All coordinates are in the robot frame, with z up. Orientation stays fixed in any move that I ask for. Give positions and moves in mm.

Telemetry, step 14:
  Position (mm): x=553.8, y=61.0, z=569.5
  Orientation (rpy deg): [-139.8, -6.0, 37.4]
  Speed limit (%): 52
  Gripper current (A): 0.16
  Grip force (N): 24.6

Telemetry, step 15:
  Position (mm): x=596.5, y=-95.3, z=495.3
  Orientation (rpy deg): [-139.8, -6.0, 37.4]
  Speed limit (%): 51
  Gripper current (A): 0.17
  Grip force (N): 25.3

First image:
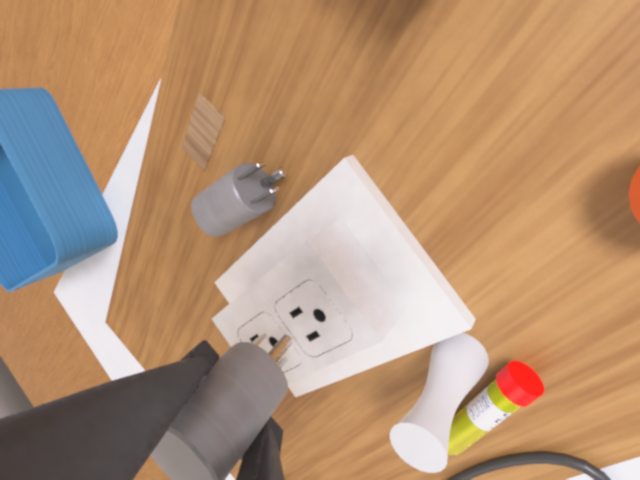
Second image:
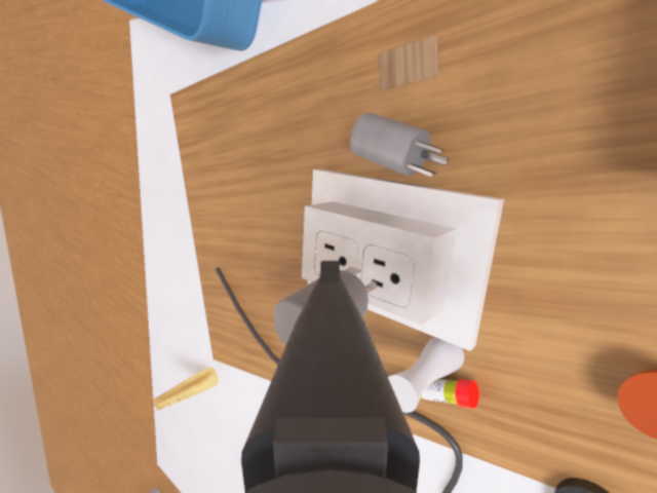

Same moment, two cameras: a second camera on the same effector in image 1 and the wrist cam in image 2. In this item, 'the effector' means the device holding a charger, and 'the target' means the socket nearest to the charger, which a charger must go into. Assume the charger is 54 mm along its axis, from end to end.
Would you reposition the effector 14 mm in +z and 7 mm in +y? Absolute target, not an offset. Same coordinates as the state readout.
x=596.5, y=-88.3, z=509.3
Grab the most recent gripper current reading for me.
0.17 A
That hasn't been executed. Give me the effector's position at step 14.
x=553.8, y=61.0, z=569.5
